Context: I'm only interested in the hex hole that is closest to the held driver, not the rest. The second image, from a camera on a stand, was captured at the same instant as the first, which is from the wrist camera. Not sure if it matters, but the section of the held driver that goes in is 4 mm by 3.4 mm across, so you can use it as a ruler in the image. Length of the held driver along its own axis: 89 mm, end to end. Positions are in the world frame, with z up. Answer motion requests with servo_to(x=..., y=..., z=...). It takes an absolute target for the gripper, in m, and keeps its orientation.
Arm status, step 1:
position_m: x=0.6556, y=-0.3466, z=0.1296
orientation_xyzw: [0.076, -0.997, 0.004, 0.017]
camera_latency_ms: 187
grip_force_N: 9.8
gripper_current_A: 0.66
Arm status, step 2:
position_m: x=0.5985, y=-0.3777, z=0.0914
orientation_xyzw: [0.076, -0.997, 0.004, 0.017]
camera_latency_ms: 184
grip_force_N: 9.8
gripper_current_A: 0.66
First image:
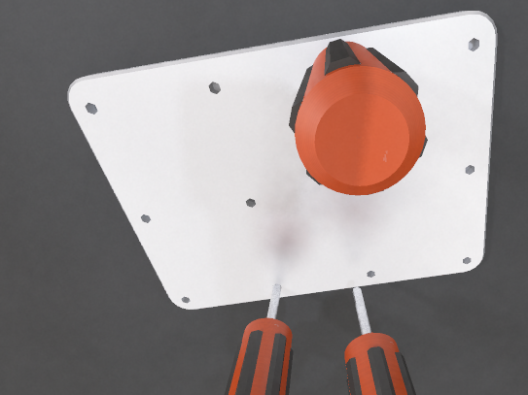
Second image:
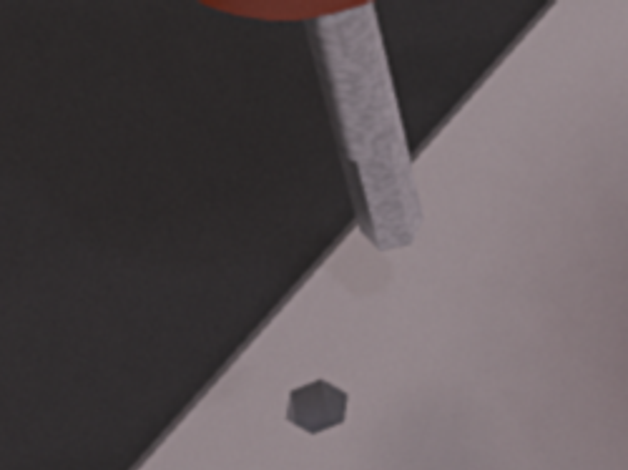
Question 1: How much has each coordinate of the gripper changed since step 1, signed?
x=-0.0571, y=-0.0311, z=-0.0382
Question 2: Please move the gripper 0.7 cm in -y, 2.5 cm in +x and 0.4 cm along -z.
servo_to(x=0.6235, y=-0.3847, z=0.0874)
